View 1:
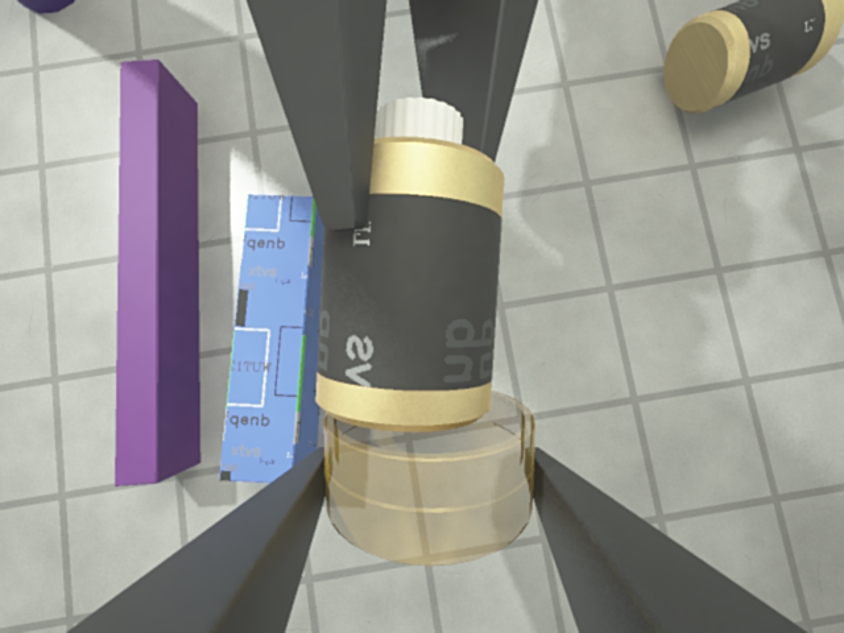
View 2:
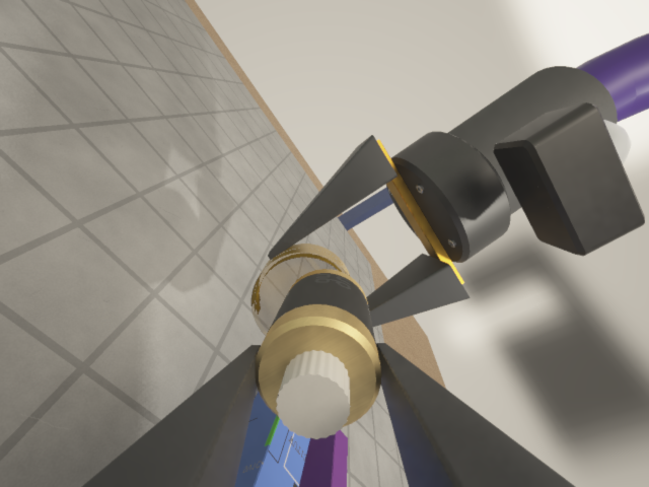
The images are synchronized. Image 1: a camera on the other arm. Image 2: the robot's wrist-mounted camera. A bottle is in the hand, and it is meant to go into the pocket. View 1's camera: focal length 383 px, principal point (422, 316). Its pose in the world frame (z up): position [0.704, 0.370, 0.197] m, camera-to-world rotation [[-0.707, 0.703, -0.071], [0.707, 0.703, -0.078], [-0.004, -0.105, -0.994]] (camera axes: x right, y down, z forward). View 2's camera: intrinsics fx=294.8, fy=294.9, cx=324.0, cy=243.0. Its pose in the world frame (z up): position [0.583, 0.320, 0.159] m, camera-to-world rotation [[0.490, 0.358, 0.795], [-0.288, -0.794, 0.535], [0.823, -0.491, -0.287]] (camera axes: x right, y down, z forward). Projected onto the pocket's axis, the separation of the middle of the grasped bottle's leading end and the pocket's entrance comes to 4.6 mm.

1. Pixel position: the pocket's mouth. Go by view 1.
(428, 410)
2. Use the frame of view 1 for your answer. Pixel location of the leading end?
(403, 406)
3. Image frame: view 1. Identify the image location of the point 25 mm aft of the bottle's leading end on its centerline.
(409, 305)
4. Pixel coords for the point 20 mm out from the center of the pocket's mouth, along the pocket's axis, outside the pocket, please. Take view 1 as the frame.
(429, 338)
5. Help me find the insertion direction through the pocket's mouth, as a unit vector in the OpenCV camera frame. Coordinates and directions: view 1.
[0.00, 0.99, 0.11]
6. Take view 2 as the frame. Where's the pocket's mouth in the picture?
(304, 304)
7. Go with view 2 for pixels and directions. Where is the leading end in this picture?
(326, 307)
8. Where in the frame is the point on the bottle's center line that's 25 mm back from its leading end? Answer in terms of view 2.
(323, 330)
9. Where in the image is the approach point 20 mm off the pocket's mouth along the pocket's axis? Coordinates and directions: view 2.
(303, 321)
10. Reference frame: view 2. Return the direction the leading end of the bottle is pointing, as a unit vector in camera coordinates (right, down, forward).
[0.06, -0.19, 0.98]
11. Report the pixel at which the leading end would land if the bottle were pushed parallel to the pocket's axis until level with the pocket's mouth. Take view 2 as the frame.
(326, 303)
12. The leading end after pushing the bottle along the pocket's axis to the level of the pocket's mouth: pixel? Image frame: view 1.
(403, 423)
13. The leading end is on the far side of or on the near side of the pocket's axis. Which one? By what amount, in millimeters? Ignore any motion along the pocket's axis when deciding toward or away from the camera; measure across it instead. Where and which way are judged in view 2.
0 mm
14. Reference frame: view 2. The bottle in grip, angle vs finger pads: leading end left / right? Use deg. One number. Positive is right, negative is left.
5.7
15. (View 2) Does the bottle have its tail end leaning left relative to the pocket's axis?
Yes
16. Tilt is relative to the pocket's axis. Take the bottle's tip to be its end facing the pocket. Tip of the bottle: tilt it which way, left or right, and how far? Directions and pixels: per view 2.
5.7° to the left
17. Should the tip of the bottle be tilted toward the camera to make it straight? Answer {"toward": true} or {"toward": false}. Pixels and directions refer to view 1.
{"toward": false}
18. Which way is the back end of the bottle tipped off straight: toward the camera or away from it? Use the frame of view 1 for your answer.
The back end is tipped away from the camera.
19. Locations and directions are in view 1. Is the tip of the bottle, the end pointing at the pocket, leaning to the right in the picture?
No
